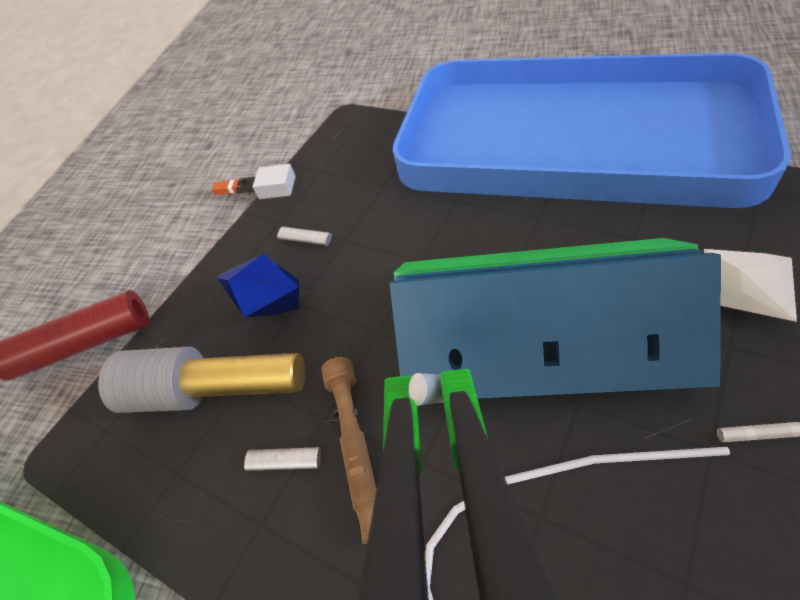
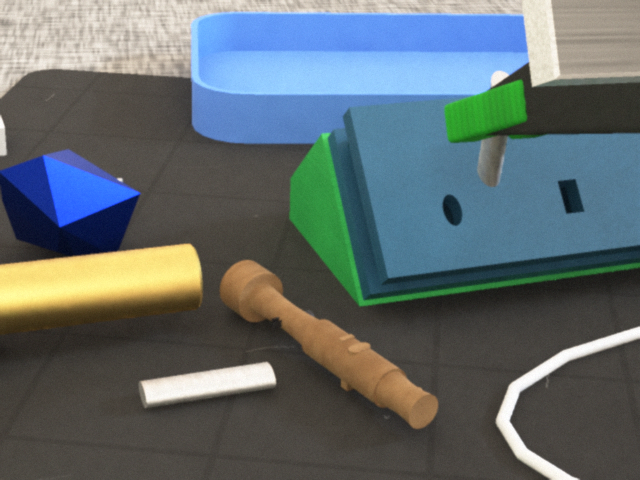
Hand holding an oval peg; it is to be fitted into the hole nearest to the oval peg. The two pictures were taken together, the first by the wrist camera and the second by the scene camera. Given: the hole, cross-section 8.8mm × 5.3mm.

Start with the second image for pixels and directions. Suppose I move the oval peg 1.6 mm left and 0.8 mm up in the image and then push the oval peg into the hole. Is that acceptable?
No. That move goes the wrong way. Swing the oval peg's back end 15 degrees right and 18 degrees down in the image, pivoting on its tip. Turn it 2 degrees counterclockwise, as seen from its back end. Shift the oval peg 1.6 mm right and 0.8 mm up in the image. Then guide it straight in.
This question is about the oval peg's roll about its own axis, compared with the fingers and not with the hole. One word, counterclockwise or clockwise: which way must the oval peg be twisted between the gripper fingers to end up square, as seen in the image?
counterclockwise
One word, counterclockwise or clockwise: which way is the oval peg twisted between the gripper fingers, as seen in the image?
clockwise
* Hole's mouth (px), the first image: (455, 359)
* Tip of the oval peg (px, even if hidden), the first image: (447, 388)
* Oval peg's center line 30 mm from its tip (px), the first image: (418, 389)
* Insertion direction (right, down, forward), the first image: [0.14, -0.19, 0.97]
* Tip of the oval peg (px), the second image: (488, 173)
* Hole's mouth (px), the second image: (452, 210)
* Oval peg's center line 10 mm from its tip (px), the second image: (493, 146)
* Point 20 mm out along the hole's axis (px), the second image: (481, 183)
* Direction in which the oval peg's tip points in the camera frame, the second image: [0.00, 0.60, 0.80]
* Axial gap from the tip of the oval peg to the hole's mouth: 28.3 mm
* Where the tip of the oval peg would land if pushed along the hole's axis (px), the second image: (446, 212)
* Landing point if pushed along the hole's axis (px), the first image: (450, 361)
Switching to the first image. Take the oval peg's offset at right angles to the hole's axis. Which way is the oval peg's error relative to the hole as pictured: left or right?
Left
